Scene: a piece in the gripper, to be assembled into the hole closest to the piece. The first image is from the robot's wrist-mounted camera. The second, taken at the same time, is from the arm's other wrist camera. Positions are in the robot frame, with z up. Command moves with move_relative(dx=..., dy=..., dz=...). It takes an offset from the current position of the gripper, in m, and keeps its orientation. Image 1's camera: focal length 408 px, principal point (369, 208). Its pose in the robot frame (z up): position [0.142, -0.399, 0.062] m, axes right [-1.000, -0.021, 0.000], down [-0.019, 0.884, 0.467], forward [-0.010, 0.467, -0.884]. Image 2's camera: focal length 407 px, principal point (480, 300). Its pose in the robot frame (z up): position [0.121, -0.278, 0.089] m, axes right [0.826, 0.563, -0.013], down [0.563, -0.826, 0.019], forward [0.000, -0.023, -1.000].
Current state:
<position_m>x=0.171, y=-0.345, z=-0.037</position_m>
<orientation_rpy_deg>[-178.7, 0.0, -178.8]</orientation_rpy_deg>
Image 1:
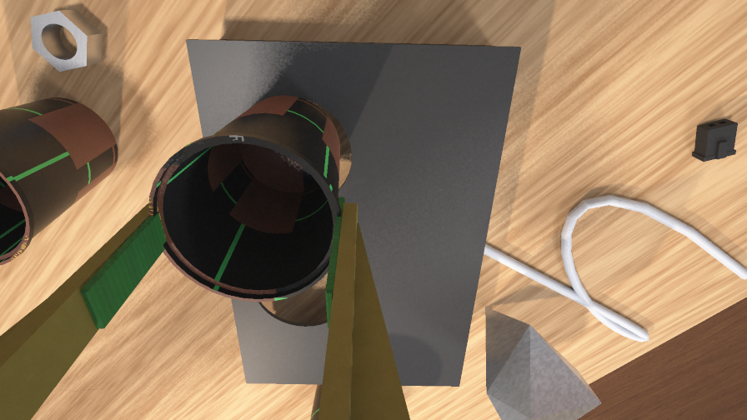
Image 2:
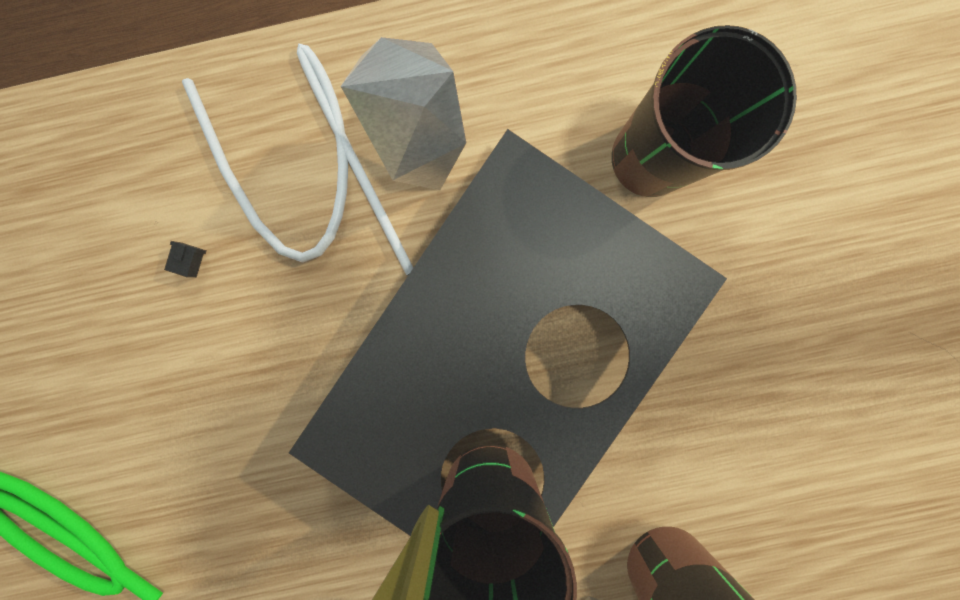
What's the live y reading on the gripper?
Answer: -0.345 m

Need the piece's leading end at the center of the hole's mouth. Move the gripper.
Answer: move_relative(dx=-0.001, dy=0.003, dz=0.000)

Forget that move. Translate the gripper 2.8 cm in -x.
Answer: move_relative(dx=-0.028, dy=0.000, dz=0.000)
